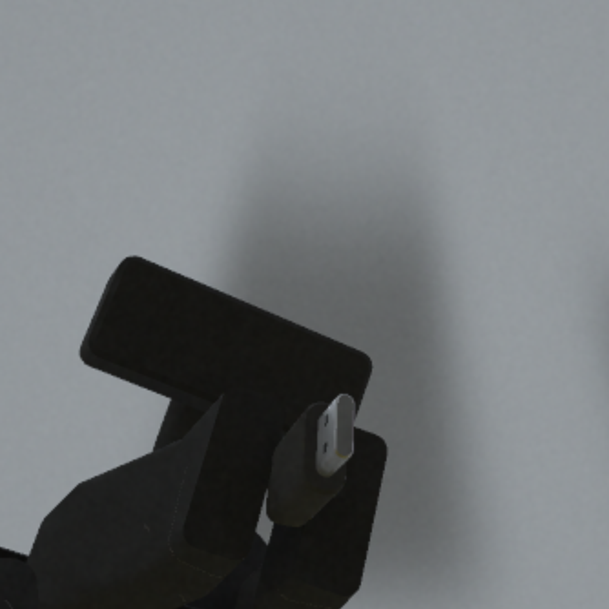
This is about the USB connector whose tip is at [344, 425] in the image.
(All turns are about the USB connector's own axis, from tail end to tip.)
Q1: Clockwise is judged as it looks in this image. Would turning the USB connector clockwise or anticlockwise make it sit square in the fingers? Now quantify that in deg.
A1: Clockwise, 10.5 degrees
